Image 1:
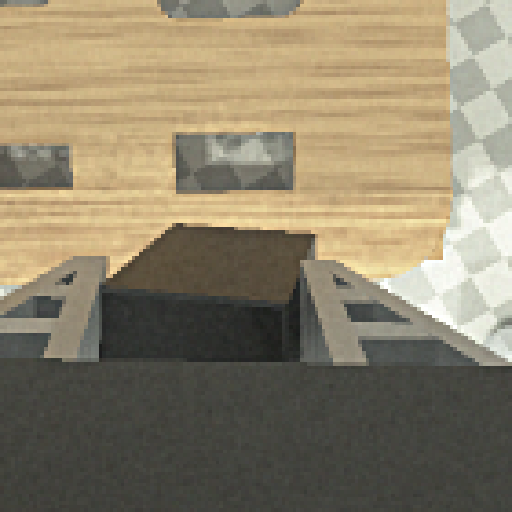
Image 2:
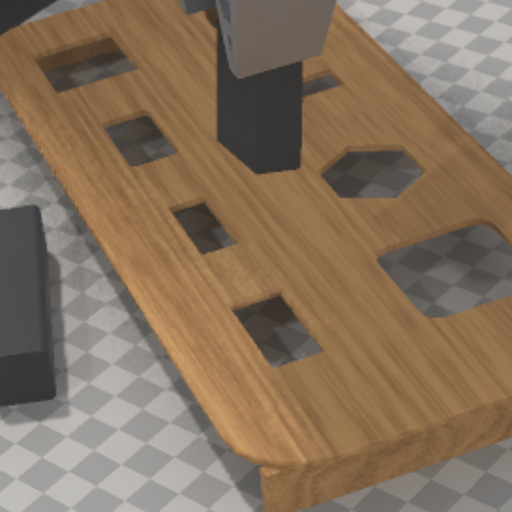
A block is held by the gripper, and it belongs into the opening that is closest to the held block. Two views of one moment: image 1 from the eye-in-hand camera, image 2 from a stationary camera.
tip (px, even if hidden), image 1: (244, 261)
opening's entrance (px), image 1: (234, 163)
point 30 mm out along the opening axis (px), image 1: (240, 222)
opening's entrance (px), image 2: (276, 326)
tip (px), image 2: (258, 156)
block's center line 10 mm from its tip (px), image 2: (258, 108)
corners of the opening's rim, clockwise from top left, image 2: (229, 305), (279, 289), (324, 349), (272, 366)
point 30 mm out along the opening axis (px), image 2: (265, 213)
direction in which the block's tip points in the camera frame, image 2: [0.04, 0.90, 0.43]
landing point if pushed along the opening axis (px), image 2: (274, 327)
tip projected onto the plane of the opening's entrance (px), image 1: (234, 165)

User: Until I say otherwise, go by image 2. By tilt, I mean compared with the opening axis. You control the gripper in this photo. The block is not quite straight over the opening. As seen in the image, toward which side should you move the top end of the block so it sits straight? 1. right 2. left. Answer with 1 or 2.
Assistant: 2

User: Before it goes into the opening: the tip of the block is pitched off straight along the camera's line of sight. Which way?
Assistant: Toward the lens

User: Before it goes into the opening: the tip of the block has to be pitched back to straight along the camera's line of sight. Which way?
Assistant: Away from the lens

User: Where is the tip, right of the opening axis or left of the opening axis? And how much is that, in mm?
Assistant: left, 0.3 mm

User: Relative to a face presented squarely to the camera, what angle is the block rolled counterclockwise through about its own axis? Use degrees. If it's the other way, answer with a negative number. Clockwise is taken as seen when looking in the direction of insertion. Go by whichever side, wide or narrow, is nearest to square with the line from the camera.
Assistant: 21
